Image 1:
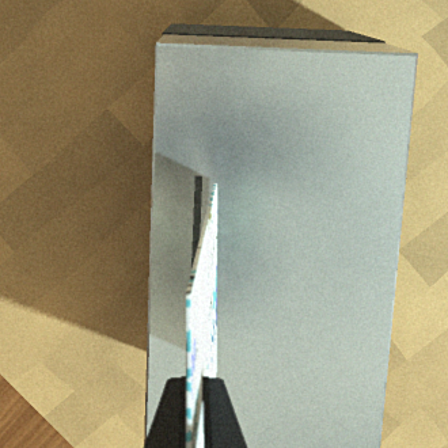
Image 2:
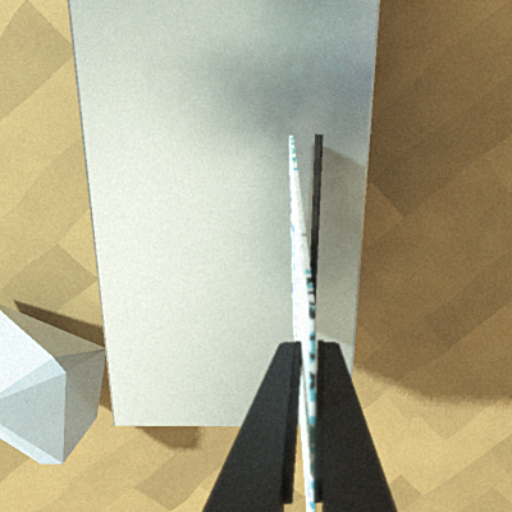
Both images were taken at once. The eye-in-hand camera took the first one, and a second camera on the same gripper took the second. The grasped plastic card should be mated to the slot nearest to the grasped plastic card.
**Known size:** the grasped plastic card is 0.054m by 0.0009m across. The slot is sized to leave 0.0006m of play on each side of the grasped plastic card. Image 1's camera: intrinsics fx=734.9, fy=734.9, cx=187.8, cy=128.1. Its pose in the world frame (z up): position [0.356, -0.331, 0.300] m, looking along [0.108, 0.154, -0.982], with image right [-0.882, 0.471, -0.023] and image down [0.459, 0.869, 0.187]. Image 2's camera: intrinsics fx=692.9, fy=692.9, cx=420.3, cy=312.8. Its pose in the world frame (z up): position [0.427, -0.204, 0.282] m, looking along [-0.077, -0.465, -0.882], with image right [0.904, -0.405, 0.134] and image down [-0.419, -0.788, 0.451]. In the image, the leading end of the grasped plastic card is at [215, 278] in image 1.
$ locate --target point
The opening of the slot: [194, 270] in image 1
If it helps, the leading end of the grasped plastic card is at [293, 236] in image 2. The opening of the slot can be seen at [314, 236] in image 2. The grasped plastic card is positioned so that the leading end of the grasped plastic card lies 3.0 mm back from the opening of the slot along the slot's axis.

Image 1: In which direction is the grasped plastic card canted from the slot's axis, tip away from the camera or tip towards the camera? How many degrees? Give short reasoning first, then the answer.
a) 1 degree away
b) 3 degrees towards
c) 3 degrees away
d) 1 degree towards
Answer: Tip at [215, 278]
50 mm back along its center line: [203, 356]
If it were straight, that would be at [218, 369]
The difference has a component of 12.0 px towards the camera
At about 4.35 px/mm, that's 12.0 / 4.35 = 2.8 mm
Its back end leans asin(2.8 / 50) = 3° that way, so its tip points away from the camera
=> c

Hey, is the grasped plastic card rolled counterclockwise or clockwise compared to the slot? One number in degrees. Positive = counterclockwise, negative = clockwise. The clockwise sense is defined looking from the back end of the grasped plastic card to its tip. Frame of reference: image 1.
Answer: 2

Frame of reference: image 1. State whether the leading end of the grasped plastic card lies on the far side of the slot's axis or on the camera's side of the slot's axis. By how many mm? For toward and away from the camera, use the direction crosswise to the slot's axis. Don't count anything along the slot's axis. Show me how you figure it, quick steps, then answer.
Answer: Image 1: tip at [215, 278], slot at [194, 270]
Image 2: tip at [293, 236], slot at [314, 236]
Let g be the gap along the axis, d the offset away from image 1's camera, and s the offset to the right in image 1
s ≈ 5.7 mm
In image 1 it looks 1.9 mm out along the axis: 0.37 g + 0.93 d - 0.03 s = 1.9
In image 2 it looks 0.1 mm out along the axis: 0.35 g - 0.94 d = 0.1
Solving: g = 3.0 mm, d = 1.0 mm
=> Far side, 1.0 mm

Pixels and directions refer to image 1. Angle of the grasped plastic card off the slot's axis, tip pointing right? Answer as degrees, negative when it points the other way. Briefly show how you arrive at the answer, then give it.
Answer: Tip at [215, 278]
50 mm back along its center line: [203, 356]
If it were straight, that would be at [218, 369]
The difference has a component of 14.9 px left
At about 4.72 px/mm, that's 14.9 / 4.72 = 3.2 mm
Its back end leans asin(3.2 / 50) = 4° that way, so its tip points right
=> 4
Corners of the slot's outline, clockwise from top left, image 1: [195, 176], [202, 177], [194, 359], [187, 359]
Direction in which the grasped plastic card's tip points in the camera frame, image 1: [0.09, -0.13, 0.99]
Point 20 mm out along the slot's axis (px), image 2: [314, 265]
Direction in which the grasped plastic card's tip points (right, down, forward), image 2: [-0.19, -0.50, 0.85]
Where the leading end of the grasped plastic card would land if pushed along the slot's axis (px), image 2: [293, 232]
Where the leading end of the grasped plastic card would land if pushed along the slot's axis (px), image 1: [215, 274]

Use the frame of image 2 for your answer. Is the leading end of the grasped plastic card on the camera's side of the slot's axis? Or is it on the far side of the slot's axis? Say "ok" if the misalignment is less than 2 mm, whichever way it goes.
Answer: ok

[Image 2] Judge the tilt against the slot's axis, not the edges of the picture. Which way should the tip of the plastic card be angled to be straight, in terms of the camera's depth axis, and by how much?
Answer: Away from the camera, 3°

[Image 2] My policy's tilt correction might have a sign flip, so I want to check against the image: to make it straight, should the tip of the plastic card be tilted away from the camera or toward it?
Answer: The tip should be tilted away from the camera.
